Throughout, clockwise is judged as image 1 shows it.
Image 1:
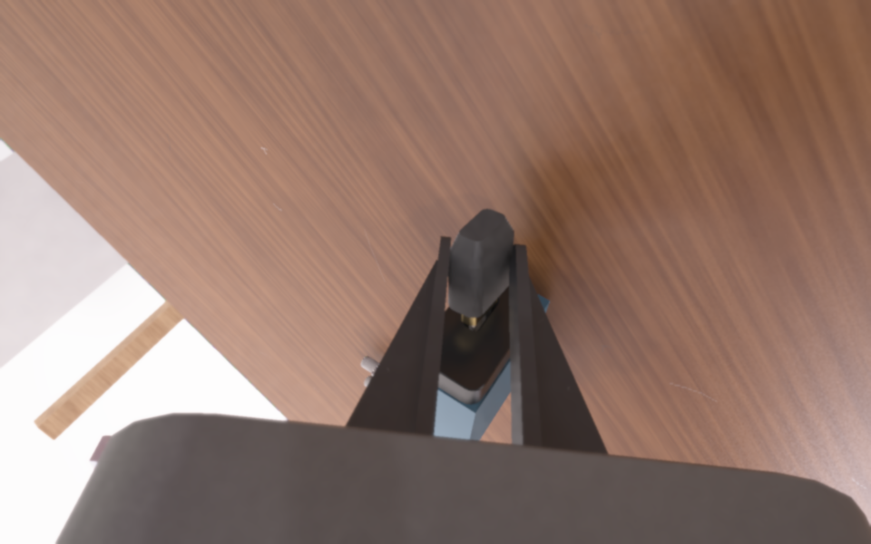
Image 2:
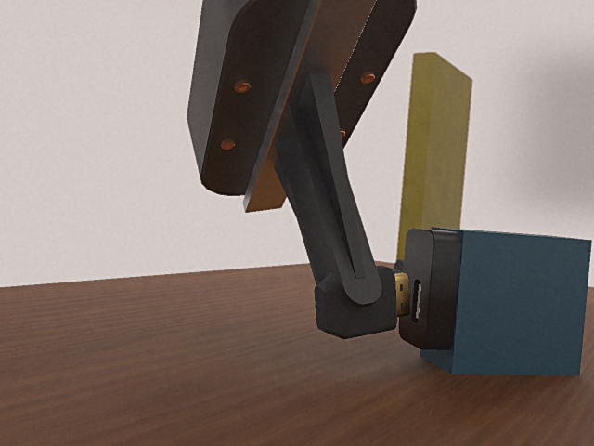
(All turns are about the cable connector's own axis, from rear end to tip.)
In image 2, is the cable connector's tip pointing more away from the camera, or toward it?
away
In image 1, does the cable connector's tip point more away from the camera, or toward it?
away
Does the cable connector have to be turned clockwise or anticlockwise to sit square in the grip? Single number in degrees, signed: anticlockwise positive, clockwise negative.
31
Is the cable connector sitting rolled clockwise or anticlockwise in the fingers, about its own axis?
clockwise
